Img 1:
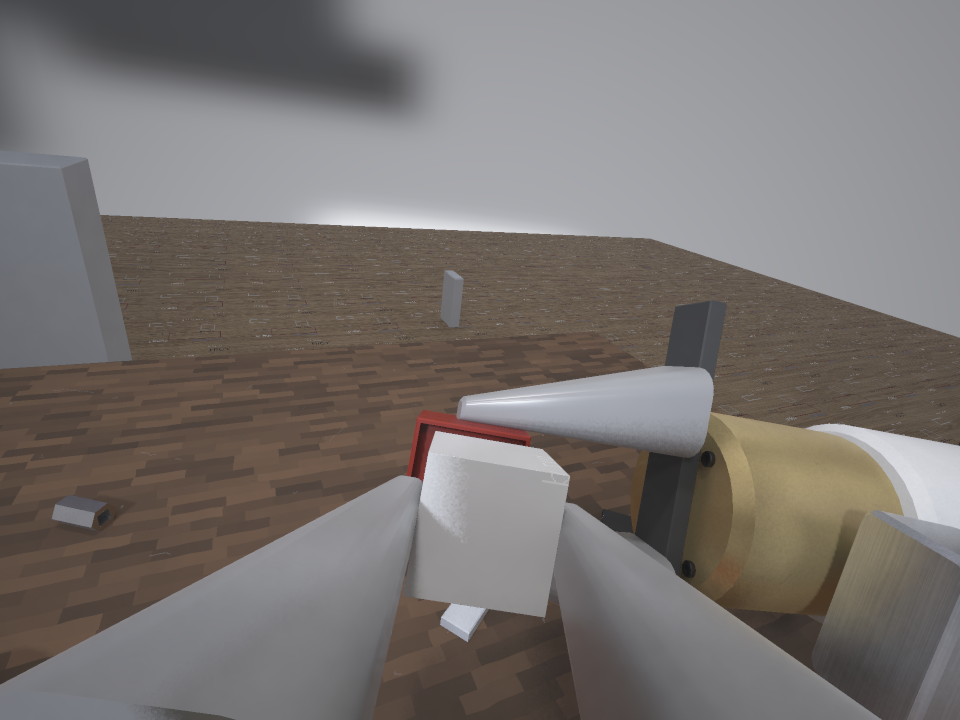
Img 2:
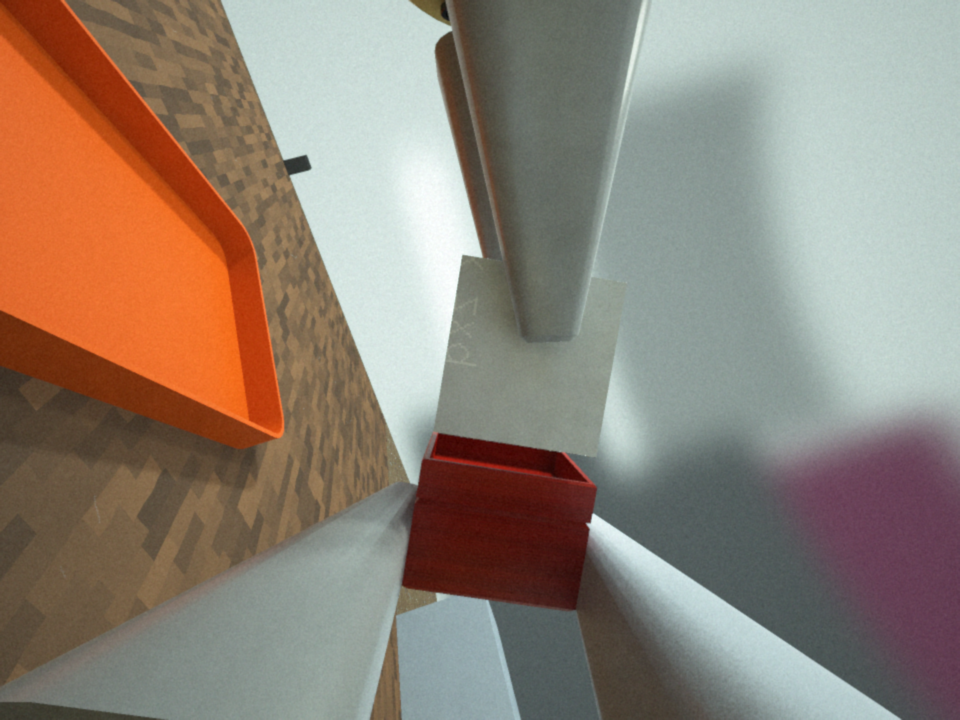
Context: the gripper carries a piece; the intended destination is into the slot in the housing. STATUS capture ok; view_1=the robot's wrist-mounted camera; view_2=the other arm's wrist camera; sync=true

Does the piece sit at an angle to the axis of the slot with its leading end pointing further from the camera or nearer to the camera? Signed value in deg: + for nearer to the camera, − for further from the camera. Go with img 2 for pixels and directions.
0
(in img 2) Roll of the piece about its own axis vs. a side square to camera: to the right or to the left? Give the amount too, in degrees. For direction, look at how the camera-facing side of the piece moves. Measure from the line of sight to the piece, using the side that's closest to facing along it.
right, 7 degrees
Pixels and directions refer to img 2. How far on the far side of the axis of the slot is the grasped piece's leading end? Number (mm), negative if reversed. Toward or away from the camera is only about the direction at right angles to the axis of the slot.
-4
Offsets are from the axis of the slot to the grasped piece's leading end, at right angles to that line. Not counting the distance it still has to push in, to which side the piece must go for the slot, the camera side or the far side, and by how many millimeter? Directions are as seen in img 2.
To the far side, 4 mm.
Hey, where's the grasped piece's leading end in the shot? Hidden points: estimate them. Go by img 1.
(479, 493)
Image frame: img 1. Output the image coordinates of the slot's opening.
(464, 484)
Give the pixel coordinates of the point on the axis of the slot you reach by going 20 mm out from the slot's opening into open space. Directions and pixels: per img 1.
(465, 506)
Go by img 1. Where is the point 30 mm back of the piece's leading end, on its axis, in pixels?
(487, 534)
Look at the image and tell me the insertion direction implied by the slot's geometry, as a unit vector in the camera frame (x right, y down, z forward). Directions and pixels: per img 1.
[-0.05, 0.00, 1.00]
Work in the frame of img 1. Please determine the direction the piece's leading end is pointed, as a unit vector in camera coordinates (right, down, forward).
[-0.05, -0.01, 1.00]
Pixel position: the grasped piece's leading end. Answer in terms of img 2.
(508, 430)
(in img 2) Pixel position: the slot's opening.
(503, 452)
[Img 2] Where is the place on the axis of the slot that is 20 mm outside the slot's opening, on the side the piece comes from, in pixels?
(519, 358)
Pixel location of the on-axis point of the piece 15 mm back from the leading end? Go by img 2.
(520, 356)
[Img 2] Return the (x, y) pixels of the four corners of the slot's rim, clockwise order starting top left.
(438, 429), (558, 448), (589, 482), (429, 458)
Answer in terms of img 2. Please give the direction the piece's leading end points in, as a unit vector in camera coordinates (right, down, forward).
[-0.16, 0.99, 0.04]
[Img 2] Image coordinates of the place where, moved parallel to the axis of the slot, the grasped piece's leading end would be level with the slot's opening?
(503, 456)
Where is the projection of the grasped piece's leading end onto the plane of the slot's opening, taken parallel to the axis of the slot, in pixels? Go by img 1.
(478, 488)
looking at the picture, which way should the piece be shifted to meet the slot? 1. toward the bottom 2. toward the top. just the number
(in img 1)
2
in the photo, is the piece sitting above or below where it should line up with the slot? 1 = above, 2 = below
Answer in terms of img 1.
2
